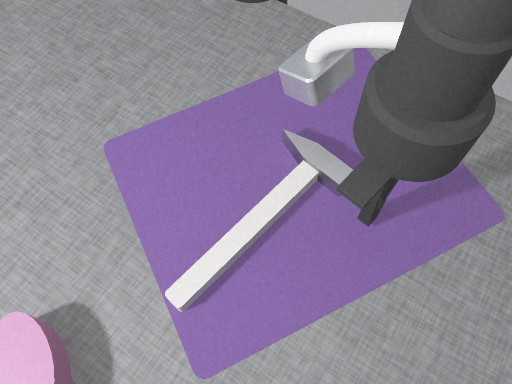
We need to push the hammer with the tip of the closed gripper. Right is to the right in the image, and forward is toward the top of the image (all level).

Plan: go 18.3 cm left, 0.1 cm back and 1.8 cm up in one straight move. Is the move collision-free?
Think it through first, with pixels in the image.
Path of the gripper's tip: [366, 217] to [160, 212]
Height above the table: 0.5 cm to 2.4 cm
After 7.5 cm, a finger hits the hammer at [280, 209].
Answer: No
